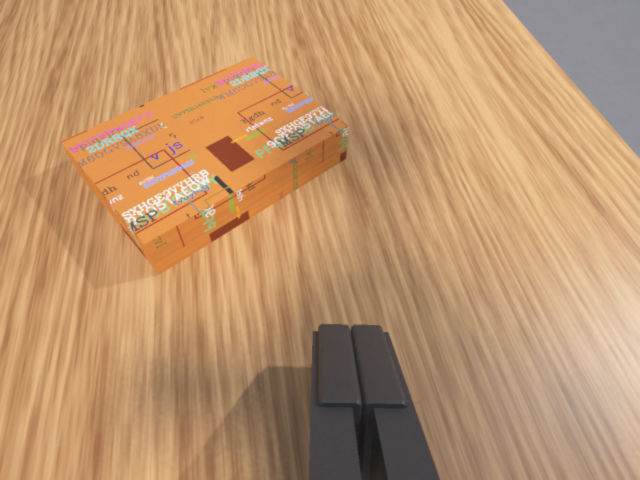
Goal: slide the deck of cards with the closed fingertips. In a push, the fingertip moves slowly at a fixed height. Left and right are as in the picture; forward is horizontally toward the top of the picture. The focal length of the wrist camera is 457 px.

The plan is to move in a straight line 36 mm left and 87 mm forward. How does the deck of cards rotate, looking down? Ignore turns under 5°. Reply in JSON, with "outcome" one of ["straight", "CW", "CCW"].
{"outcome": "CCW"}
